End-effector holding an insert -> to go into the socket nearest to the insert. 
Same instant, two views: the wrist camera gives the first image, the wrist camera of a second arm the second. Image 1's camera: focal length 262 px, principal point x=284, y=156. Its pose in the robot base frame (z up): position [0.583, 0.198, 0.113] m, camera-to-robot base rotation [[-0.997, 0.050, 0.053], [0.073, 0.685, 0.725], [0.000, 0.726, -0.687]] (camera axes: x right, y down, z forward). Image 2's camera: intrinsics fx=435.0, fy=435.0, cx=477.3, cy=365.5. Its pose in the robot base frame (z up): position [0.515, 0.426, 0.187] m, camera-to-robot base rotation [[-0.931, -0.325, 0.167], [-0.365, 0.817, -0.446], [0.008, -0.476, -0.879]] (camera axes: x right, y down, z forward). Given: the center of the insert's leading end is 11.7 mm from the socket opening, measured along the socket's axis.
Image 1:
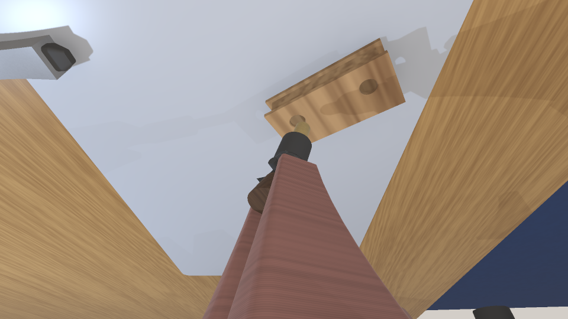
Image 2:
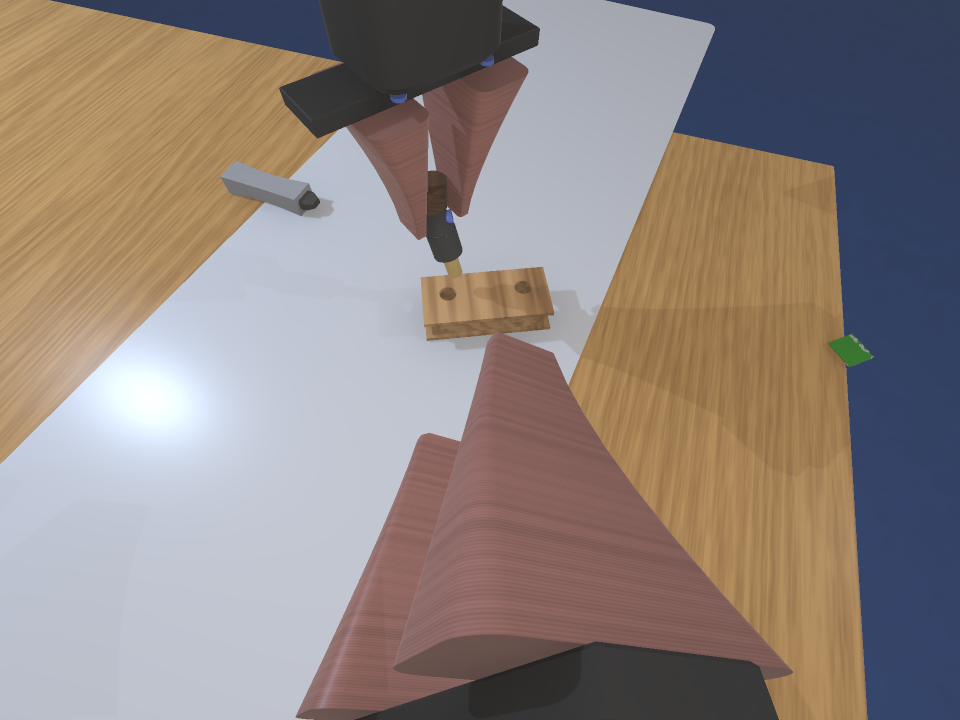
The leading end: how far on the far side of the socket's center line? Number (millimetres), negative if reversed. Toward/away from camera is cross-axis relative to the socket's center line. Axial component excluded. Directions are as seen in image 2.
4
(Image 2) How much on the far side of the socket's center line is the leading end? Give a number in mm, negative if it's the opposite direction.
4
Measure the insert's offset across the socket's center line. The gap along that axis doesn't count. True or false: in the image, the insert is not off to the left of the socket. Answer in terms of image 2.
True
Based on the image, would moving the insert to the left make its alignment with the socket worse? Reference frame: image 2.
No
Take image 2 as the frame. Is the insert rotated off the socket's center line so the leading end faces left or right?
right
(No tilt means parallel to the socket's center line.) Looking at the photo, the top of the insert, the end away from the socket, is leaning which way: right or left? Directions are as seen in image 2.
left
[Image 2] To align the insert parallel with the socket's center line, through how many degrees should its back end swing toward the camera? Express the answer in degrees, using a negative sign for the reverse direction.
11
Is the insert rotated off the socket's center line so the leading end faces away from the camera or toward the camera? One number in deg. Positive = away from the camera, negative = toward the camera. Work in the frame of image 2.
-11
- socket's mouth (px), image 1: x=297, y=121
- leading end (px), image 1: x=303, y=127
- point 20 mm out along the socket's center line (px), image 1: x=299, y=146
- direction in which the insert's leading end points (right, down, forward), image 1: [0.28, -0.67, 0.69]
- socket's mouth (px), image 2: x=448, y=293
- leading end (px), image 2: x=455, y=273
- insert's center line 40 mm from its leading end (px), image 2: x=432, y=206
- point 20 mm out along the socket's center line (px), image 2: x=446, y=268
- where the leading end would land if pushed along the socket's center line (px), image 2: x=456, y=287
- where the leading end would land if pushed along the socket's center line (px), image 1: x=302, y=113
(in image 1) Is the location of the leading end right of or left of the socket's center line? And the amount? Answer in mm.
right, 3 mm
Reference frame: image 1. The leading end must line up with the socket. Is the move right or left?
left
